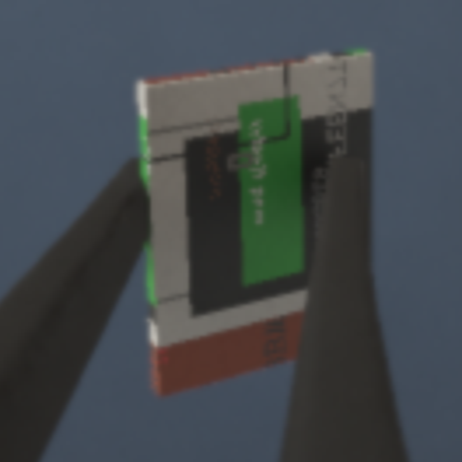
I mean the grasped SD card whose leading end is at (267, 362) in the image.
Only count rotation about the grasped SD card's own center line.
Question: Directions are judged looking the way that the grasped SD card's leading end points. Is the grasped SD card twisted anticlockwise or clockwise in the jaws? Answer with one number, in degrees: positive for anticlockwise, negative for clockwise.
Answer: 30
